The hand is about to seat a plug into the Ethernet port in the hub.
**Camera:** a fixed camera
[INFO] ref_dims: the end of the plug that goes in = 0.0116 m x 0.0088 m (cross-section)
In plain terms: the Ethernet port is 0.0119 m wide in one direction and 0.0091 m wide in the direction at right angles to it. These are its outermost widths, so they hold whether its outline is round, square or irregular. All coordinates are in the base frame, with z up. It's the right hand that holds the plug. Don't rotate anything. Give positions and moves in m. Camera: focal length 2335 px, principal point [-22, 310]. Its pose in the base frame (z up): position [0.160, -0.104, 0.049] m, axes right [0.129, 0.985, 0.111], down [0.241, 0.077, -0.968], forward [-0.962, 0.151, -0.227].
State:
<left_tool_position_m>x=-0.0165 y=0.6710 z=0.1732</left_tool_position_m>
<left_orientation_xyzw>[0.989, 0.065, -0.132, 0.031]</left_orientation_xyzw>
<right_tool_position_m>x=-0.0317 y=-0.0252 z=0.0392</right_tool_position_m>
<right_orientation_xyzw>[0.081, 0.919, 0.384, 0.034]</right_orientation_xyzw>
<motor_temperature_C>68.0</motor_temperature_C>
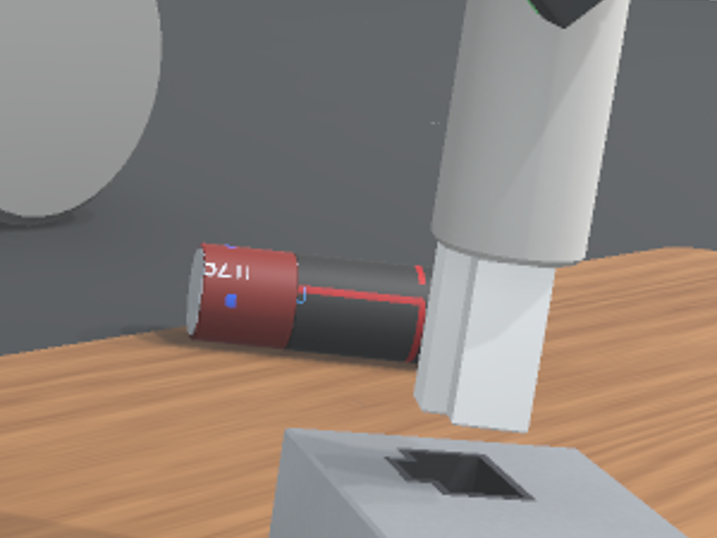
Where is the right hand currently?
x=-0.0317 y=-0.0252 z=0.0392
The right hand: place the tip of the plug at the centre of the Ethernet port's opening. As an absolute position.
x=-0.0328 y=-0.0251 z=0.0331
